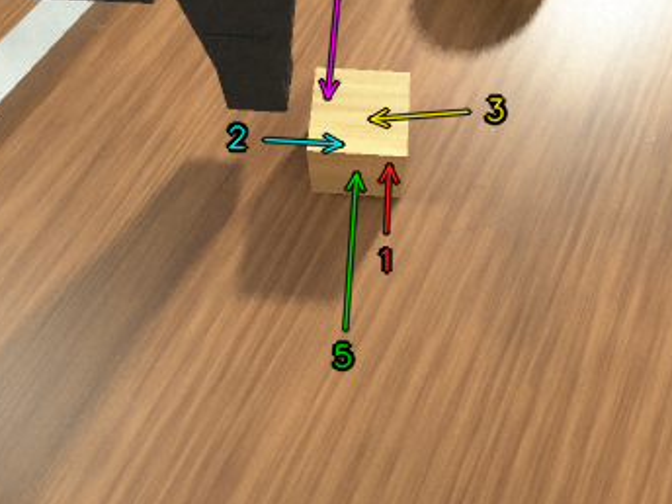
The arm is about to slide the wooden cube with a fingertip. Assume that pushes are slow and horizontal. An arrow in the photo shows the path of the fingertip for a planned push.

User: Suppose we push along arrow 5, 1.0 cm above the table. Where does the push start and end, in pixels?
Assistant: From (345, 329) to (356, 174)

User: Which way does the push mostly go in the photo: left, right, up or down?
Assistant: up

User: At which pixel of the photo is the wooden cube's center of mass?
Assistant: (359, 134)

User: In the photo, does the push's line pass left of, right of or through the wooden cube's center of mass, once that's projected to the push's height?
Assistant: Through it

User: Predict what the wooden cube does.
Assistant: It slides along with almost no turn.
